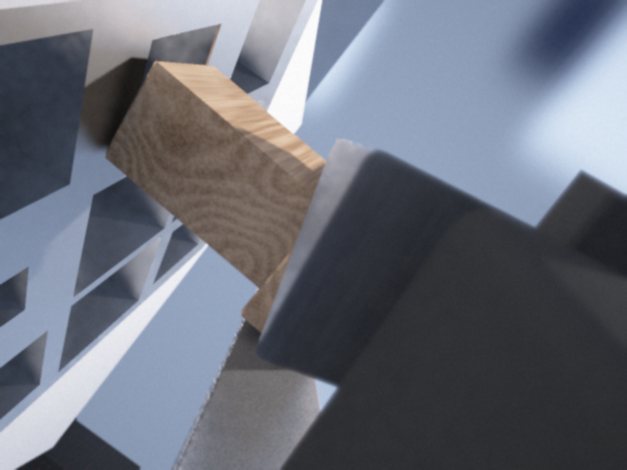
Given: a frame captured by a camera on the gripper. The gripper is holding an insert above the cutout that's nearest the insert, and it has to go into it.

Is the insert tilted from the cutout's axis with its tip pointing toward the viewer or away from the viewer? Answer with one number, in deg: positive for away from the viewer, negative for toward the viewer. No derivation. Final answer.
-1
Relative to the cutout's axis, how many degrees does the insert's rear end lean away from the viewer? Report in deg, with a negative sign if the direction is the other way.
1
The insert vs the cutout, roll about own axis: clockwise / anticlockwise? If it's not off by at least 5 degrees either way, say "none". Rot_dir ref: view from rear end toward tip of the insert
clockwise
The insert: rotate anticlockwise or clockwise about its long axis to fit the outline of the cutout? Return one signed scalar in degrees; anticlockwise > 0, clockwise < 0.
15
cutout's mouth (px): (175, 81)
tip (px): (160, 106)
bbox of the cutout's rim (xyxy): [129, 25, 220, 139]
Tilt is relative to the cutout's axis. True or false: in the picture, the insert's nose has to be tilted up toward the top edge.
False
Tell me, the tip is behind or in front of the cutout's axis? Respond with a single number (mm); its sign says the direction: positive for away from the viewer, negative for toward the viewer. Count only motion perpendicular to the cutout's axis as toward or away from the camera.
-4.5
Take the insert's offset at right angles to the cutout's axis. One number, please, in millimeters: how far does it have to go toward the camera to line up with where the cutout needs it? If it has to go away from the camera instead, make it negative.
-4.5 mm
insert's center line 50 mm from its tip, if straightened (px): (278, 189)
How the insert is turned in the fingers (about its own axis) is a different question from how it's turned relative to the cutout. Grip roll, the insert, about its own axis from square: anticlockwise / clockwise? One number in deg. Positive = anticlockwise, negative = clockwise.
0
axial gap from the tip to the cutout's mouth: 2.5 mm
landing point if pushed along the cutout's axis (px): (154, 102)
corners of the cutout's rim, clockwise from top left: (153, 41), (220, 25), (192, 110), (129, 139)
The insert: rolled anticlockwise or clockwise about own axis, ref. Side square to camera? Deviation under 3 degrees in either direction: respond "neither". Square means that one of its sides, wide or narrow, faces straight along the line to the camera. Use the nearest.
anticlockwise
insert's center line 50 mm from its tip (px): (271, 200)
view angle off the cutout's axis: 65 degrees
